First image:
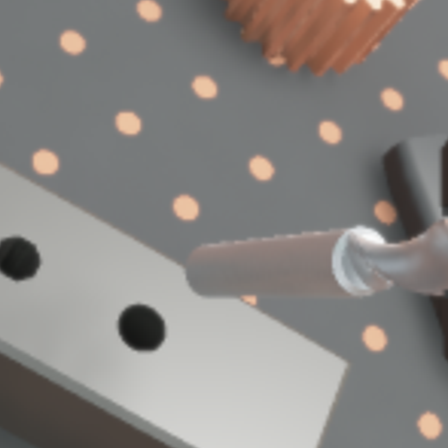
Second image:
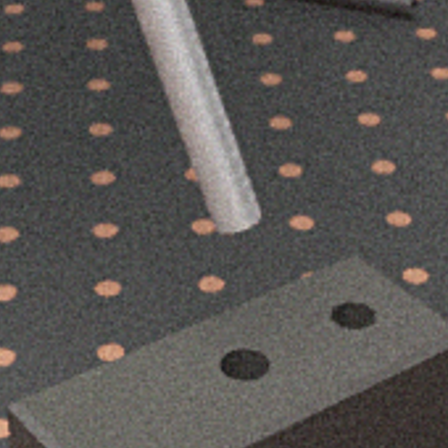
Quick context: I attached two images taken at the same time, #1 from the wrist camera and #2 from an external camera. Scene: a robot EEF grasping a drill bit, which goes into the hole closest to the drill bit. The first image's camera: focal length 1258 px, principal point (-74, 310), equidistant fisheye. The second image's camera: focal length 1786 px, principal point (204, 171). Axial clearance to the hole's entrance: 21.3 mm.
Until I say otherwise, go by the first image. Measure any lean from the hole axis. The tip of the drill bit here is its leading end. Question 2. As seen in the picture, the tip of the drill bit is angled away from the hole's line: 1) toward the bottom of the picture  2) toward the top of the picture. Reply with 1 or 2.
2
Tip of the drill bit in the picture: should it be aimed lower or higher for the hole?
lower
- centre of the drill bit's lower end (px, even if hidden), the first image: (207, 271)
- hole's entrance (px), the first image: (142, 328)
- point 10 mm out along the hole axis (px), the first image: (170, 299)
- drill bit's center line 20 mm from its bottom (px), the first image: (288, 266)
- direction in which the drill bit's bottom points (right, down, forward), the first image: [-0.18, 0.00, 0.98]
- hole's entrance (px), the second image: (245, 364)
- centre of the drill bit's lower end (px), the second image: (239, 225)
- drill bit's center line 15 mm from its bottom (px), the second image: (200, 116)
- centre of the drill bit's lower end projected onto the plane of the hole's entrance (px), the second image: (237, 362)
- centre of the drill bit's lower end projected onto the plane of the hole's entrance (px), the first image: (142, 335)
